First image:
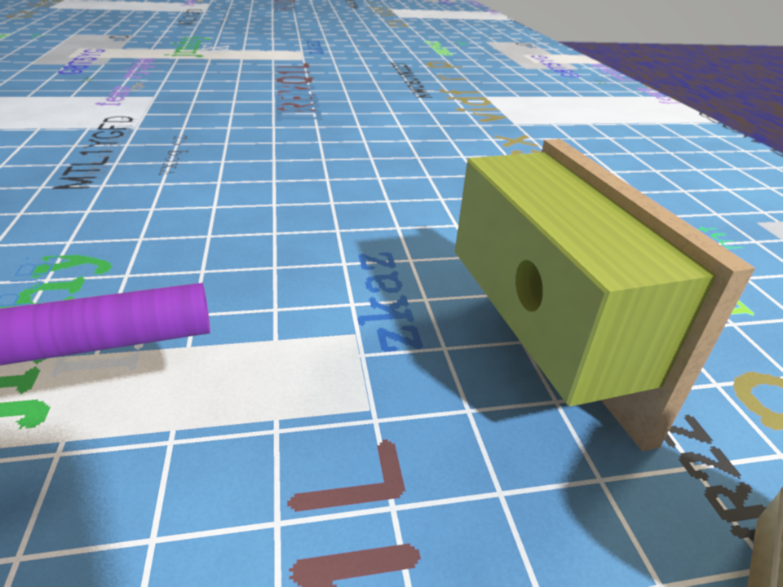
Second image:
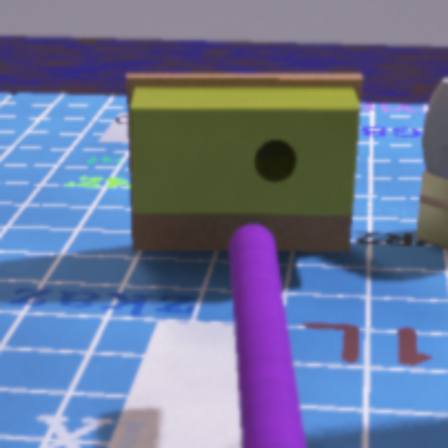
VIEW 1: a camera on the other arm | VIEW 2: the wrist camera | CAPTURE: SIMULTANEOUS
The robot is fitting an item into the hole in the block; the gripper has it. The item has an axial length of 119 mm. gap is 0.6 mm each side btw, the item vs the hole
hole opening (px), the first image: x=528, y=285
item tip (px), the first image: x=206, y=308
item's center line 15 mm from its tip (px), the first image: x=121, y=319
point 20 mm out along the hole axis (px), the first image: x=440, y=298
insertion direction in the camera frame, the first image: [0.96, -0.13, 0.26]
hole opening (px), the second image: x=275, y=161
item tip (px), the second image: x=252, y=247
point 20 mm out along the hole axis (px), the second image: x=278, y=183
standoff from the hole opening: 65 mm
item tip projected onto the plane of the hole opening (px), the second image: x=246, y=163
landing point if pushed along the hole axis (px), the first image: x=511, y=268
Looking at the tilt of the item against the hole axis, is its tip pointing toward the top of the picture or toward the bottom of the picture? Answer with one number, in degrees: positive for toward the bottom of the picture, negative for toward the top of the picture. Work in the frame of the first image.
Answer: -1
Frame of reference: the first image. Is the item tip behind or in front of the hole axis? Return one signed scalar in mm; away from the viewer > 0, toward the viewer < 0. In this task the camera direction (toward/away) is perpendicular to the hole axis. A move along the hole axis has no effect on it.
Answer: 6
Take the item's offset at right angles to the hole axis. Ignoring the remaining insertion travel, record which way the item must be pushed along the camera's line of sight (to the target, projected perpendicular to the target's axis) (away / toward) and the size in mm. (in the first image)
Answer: Toward, 6 mm
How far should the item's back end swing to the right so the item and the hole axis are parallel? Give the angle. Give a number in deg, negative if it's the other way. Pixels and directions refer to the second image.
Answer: -1
